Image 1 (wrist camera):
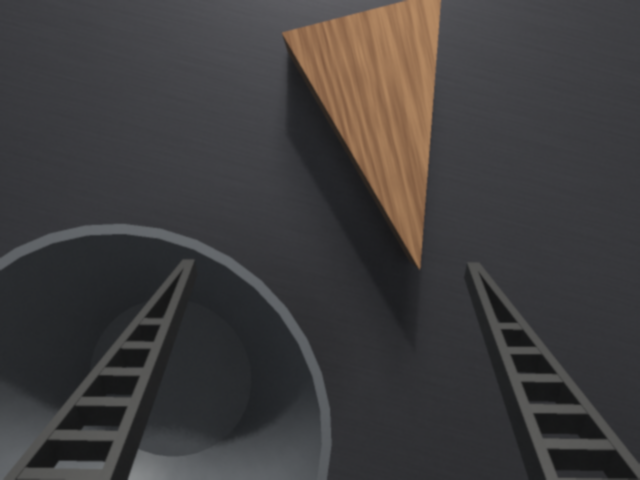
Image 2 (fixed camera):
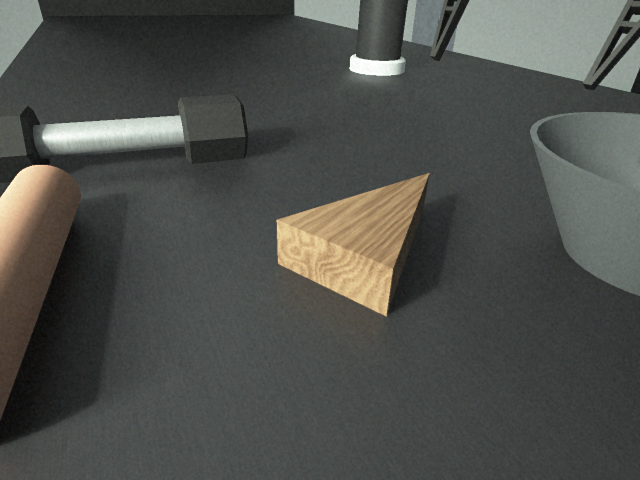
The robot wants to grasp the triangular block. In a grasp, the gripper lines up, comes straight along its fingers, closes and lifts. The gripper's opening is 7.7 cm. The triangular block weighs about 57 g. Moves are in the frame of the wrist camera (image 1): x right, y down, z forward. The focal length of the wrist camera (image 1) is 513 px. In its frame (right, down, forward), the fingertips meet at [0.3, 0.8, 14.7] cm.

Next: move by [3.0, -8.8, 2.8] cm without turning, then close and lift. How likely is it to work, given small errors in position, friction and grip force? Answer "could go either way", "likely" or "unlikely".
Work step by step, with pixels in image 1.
Open fingertips: [303, 4] and [529, 4]
Their height above the table: 5.8 cm
Way in: clear.
Between the pads: nothing. They close 3.5 cm short of it.
Answer: unlikely

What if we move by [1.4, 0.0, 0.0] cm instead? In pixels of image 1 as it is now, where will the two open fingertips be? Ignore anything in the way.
[243, 267] and [513, 270]

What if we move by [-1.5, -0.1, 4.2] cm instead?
[182, 257] and [392, 260]

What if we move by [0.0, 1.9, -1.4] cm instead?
[182, 342] and [481, 347]

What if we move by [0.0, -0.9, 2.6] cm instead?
[214, 235] and [443, 237]

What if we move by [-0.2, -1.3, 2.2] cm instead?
[205, 224] and [438, 226]

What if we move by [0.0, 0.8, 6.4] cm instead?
[233, 278] and [421, 281]
